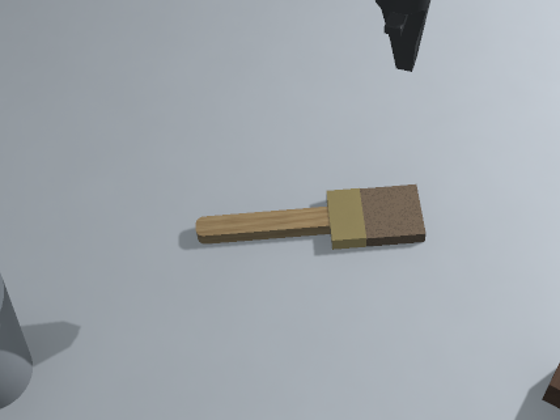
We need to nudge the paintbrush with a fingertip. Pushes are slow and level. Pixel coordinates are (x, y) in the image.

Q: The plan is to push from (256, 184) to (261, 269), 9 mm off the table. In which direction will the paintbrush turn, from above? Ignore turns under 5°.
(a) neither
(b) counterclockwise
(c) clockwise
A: b
